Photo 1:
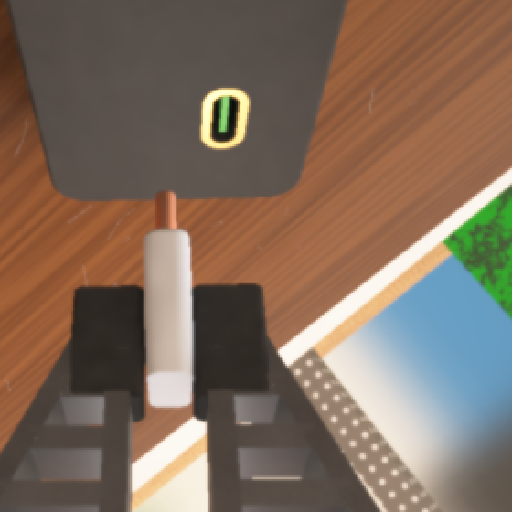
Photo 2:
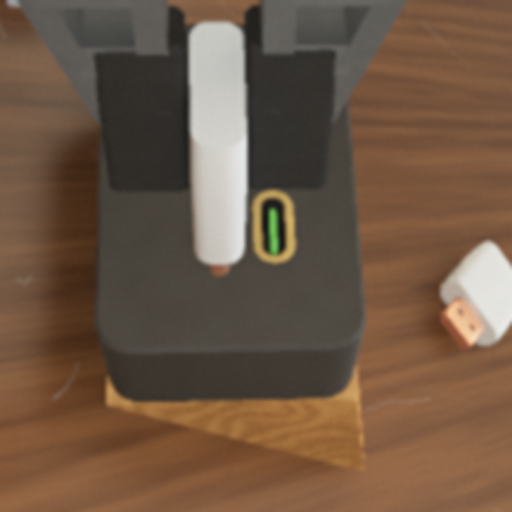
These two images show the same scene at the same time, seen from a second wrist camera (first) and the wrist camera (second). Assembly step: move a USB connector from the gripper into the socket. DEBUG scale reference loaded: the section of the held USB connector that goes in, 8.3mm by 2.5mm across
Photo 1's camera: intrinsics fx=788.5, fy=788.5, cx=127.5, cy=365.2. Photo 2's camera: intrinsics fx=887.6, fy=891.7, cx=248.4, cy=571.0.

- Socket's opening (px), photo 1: (224, 119)
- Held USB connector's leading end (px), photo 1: (165, 206)
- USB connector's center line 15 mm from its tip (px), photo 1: (168, 315)
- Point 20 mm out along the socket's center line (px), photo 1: (230, 267)
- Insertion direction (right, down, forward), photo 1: [0.01, -0.94, 0.35]
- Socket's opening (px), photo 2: (273, 226)
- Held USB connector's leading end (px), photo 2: (218, 246)
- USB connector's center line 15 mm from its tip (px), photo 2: (217, 157)
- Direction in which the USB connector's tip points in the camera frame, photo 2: [-0.03, 0.26, 0.96]
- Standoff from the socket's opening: 6.9 mm
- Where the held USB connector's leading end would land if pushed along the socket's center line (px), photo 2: (219, 281)
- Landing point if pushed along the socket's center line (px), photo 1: (164, 161)

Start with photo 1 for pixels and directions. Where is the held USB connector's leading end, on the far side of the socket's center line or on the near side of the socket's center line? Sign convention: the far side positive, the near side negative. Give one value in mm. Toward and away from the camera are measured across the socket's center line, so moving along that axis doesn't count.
7.8

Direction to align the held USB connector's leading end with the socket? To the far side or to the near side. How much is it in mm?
7.8 mm to the near side

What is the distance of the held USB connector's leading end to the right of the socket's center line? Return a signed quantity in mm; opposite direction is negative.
-7.6

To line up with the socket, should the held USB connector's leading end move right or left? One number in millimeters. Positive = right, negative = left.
7.6

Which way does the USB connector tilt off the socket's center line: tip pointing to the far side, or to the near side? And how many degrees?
2° to the near side

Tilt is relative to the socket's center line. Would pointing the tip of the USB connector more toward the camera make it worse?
Yes

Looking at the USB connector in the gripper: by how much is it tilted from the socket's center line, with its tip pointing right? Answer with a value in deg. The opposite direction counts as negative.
-1
